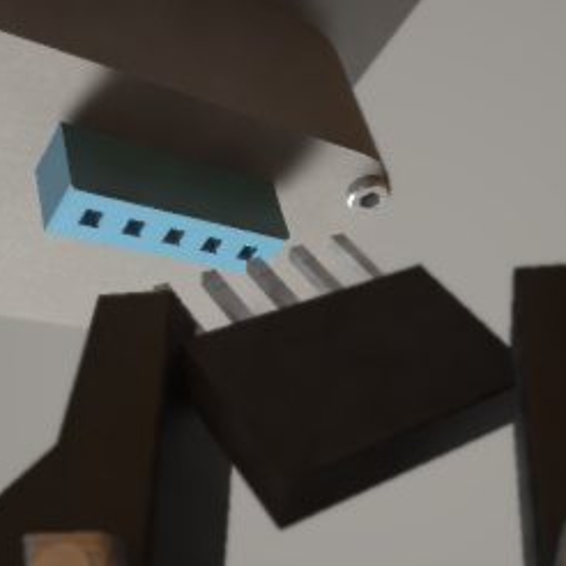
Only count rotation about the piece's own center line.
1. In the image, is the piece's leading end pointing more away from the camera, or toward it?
away
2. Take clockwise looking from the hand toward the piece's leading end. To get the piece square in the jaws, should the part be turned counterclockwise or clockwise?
counterclockwise
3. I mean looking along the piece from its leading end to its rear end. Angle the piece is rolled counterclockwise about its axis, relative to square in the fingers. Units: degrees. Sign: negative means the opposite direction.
+19
